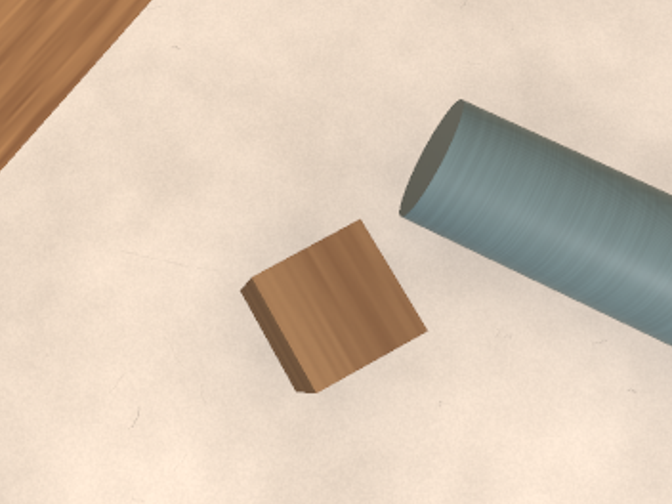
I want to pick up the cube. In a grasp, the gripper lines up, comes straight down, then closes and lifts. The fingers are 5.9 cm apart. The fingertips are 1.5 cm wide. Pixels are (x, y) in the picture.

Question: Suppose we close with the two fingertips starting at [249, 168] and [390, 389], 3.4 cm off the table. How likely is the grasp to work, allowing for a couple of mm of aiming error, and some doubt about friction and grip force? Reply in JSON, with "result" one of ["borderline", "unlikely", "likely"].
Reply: {"result": "unlikely"}
